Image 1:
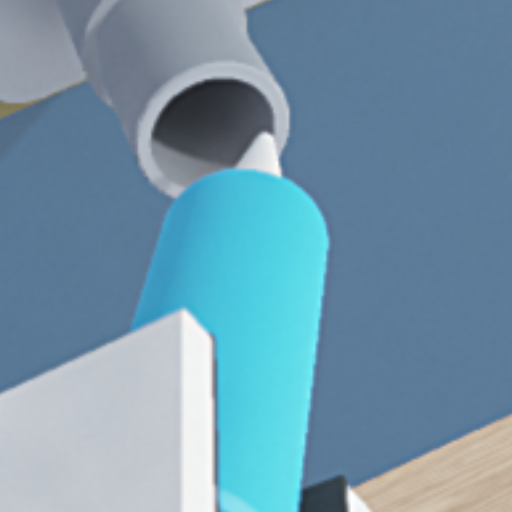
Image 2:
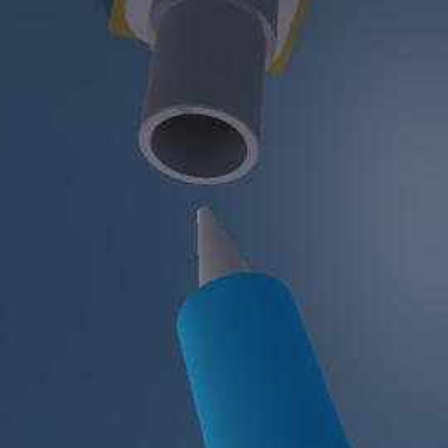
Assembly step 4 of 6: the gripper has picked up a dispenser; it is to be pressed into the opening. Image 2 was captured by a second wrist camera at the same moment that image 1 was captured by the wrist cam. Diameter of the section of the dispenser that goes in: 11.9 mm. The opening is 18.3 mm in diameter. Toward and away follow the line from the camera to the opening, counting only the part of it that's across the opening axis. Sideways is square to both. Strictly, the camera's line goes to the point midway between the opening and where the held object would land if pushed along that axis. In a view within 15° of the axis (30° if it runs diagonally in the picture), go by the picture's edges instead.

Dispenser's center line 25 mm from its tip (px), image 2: [230, 295]
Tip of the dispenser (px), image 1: [264, 141]
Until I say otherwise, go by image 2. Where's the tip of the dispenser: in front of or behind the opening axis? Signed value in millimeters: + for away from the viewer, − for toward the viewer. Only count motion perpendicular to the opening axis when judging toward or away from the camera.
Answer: 6
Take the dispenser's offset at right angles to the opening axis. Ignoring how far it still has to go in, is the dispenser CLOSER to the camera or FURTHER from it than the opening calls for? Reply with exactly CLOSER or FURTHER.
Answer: FURTHER
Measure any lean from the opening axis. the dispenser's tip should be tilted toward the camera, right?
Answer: yes
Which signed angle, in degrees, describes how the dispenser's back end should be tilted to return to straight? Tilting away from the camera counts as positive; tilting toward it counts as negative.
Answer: +16.5°
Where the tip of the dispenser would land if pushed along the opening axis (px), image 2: [208, 168]
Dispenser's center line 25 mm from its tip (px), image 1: [247, 222]
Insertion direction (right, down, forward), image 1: [-0.10, -0.61, 0.79]
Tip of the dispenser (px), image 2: [203, 211]
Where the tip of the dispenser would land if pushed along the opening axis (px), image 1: [243, 104]
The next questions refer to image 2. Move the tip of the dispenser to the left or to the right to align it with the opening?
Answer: Left
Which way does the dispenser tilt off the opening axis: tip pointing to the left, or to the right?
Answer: Left
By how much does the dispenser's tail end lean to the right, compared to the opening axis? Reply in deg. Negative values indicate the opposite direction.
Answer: 13.7
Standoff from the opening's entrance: 11 mm
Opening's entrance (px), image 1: [212, 135]
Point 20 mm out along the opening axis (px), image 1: [249, 205]
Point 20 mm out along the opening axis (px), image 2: [189, 228]
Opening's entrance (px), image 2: [199, 147]
